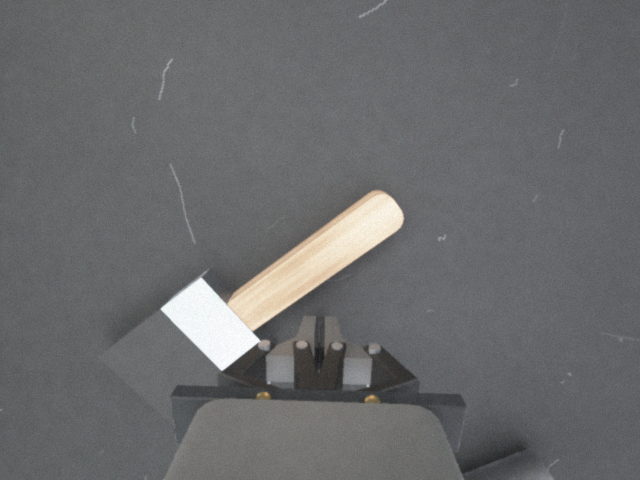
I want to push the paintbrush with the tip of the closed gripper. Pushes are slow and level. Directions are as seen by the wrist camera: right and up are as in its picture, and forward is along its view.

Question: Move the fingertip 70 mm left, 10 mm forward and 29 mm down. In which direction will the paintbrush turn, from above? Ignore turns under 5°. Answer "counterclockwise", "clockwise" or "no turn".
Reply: clockwise
